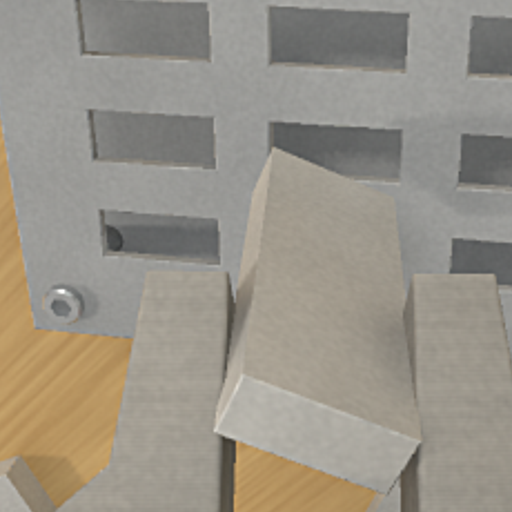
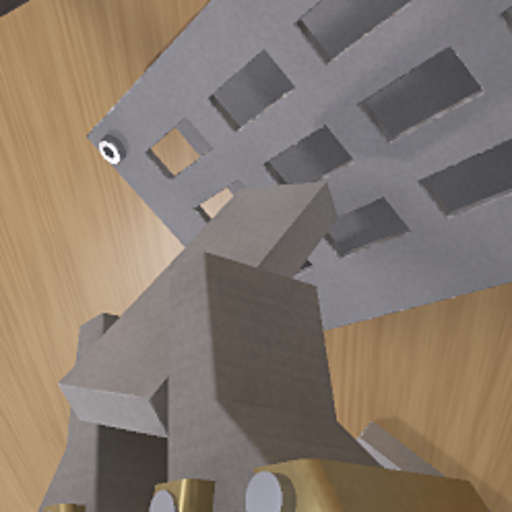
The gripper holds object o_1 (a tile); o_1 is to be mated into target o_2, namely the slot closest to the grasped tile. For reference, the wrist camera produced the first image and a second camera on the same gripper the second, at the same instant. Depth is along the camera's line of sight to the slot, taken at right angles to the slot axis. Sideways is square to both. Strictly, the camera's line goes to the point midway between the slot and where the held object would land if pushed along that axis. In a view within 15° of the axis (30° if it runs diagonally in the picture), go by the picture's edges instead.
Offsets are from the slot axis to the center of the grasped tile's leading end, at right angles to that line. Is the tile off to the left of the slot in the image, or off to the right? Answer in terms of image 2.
It's off to the right.
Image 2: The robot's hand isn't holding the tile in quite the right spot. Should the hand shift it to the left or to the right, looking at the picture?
It should shift it to the left.
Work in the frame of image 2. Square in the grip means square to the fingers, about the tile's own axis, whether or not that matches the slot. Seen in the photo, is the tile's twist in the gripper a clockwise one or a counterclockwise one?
It's a clockwise twist.
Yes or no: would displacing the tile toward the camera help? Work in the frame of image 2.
Yes
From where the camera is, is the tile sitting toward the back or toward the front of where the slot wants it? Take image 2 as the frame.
back
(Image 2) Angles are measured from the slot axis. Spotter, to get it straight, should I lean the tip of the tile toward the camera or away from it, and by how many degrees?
Toward the camera, 8°
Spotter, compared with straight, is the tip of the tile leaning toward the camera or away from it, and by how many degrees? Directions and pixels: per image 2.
Away from the camera, 8°
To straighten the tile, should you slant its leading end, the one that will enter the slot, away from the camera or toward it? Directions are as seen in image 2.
toward
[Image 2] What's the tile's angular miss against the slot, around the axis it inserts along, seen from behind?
23 degrees clockwise
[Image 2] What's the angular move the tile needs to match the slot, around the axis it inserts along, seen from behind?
23 degrees counterclockwise
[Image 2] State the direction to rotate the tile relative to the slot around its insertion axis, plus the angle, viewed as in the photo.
counterclockwise, 23°
